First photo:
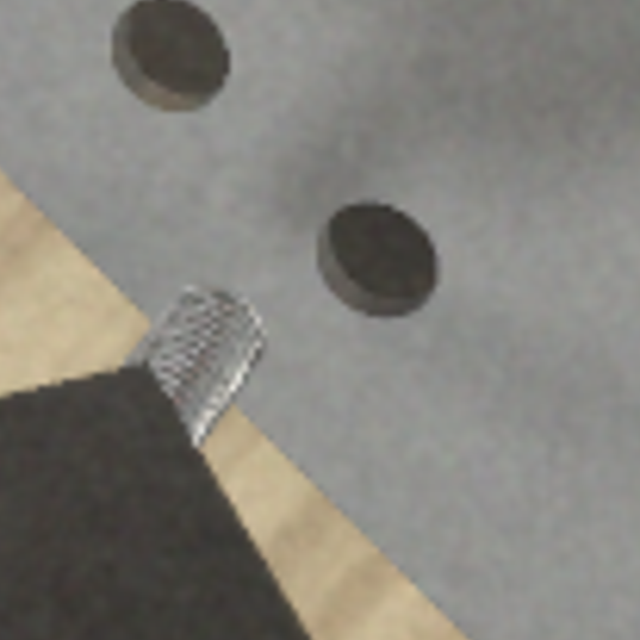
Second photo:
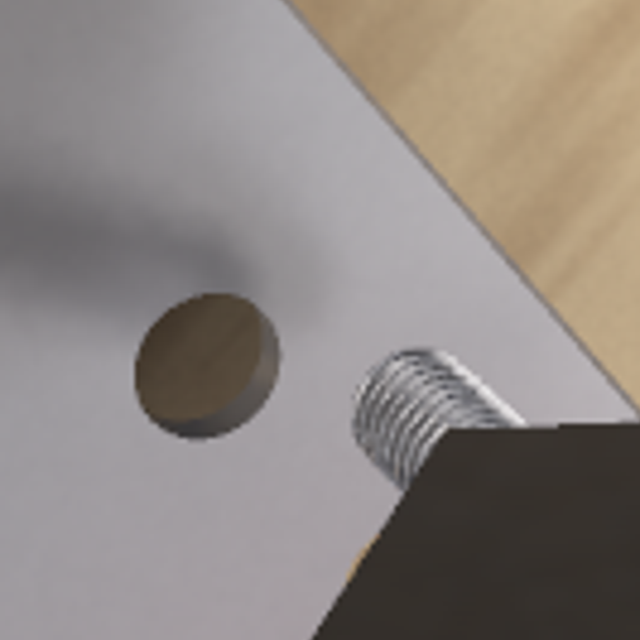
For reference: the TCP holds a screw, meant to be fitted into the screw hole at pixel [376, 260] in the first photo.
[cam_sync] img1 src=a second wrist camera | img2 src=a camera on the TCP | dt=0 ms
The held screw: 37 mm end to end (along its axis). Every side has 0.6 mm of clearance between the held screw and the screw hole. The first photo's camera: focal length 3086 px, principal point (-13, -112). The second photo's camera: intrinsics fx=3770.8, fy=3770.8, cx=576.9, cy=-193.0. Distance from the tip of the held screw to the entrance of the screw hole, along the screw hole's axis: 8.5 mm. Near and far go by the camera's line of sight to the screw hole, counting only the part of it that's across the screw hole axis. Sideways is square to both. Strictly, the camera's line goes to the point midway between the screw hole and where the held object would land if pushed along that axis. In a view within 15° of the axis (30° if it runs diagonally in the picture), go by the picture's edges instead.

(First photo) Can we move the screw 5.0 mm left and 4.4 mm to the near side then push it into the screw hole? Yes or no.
No. That move goes the wrong way. Shift the screw 5.0 mm right and 4.4 mm to the near side. Then push it straight in.

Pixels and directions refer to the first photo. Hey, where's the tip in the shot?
(216, 329)

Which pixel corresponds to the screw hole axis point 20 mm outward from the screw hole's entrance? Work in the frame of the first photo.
(264, 428)

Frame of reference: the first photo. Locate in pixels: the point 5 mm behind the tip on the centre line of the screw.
(186, 371)

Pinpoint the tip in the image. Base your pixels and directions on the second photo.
(409, 407)

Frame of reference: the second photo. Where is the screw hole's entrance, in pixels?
(207, 366)

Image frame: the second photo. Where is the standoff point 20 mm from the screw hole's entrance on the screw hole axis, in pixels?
(361, 531)

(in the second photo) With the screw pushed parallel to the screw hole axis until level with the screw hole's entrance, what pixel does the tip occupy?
(343, 343)

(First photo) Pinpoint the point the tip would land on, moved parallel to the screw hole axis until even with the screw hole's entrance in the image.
(265, 263)

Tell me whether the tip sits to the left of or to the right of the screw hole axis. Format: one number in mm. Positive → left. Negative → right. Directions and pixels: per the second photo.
-6.7
